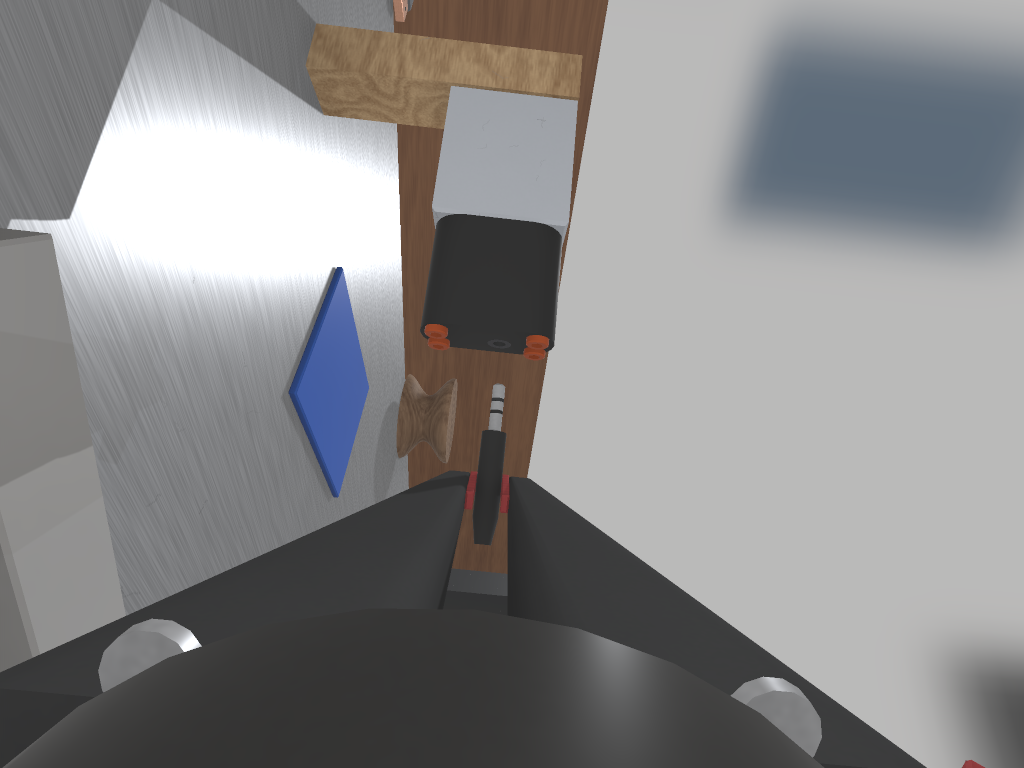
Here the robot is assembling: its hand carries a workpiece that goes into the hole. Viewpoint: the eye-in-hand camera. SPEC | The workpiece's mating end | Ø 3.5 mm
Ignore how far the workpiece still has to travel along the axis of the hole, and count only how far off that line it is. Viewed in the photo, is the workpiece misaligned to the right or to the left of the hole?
Right
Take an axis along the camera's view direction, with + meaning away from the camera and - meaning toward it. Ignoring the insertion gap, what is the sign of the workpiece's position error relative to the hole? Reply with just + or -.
-
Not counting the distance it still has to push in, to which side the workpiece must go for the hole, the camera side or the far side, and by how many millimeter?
To the far side, 6.8 mm.
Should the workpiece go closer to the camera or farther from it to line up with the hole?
Farther
